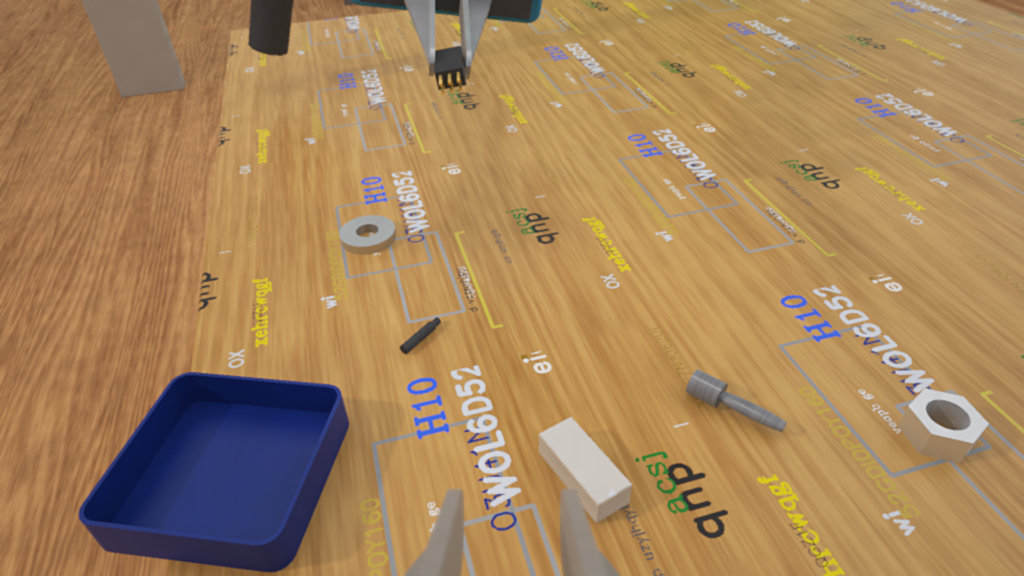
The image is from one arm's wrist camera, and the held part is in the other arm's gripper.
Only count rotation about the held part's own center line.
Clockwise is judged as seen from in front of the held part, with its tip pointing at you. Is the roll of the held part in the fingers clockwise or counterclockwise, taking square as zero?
Counterclockwise
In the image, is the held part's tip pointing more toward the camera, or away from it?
Toward
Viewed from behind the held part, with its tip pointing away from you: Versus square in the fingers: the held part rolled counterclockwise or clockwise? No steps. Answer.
Clockwise
